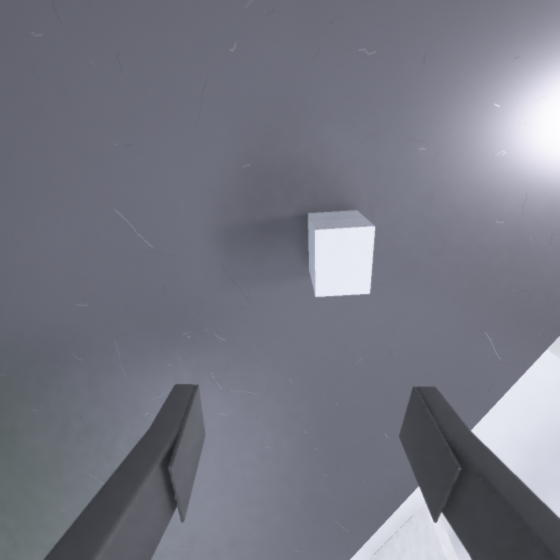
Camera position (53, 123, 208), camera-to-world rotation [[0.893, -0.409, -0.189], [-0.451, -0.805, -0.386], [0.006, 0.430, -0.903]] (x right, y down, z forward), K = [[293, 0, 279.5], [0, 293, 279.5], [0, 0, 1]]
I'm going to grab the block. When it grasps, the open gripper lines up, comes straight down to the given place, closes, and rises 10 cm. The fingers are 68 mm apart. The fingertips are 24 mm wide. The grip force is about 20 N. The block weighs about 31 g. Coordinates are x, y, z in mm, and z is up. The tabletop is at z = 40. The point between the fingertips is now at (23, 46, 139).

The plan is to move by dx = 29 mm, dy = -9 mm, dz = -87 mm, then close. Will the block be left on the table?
No

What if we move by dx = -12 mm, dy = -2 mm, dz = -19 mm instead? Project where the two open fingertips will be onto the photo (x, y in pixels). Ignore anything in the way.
(191, 384) and (359, 385)

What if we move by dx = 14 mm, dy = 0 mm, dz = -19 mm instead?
(244, 358) and (421, 360)
